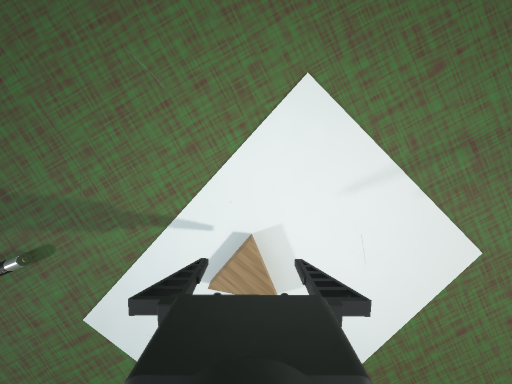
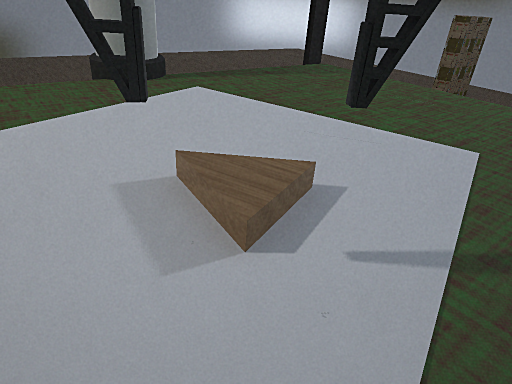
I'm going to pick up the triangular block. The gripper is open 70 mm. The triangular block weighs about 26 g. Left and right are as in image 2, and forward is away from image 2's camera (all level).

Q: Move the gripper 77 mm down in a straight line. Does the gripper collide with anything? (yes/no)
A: yes
